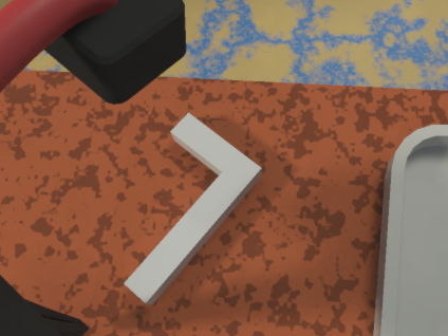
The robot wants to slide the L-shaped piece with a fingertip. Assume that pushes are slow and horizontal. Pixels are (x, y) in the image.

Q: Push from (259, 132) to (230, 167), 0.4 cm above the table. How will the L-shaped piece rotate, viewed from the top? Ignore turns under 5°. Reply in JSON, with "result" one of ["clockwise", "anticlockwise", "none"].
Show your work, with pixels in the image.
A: In the image, it goes mostly down.
The center of mass is at (200, 201).
The push's line passes through the center of mass.
Pushing down, through the center of mass, slides it with almost no turn.
Answer: {"result": "none"}
